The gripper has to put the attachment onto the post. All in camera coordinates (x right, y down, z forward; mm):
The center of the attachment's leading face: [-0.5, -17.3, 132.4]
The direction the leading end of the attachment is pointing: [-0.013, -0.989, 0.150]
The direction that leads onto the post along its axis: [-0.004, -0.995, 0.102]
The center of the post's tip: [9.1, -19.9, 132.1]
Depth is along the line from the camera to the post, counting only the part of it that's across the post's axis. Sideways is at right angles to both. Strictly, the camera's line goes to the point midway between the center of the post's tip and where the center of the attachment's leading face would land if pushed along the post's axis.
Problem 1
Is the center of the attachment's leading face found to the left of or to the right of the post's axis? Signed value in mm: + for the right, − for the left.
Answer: -9.6
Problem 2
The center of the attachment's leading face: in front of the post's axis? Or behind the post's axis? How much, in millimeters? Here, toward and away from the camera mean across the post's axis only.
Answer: 0.3 mm behind
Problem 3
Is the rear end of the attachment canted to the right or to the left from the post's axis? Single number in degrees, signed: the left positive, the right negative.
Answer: -1
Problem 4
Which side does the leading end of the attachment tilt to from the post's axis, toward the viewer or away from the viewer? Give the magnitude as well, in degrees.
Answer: 3 degrees away
